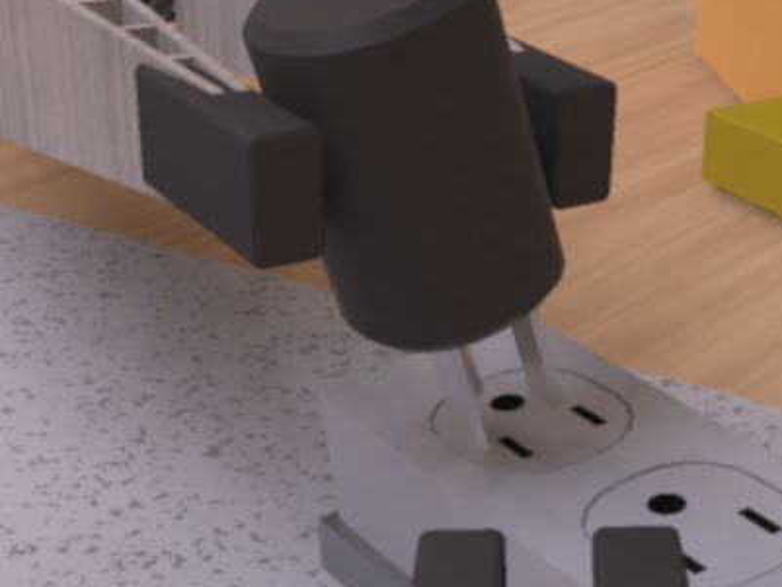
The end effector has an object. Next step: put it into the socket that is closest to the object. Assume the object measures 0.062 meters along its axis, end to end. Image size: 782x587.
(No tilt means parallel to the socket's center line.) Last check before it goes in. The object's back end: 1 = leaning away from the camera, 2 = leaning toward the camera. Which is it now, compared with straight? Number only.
2
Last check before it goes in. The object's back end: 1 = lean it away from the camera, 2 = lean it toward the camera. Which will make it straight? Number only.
1
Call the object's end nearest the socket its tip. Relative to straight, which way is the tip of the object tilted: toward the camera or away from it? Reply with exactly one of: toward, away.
away
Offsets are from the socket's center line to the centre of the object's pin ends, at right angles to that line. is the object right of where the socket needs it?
no
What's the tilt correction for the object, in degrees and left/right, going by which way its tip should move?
9° left
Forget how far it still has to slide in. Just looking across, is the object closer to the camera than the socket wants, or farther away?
closer
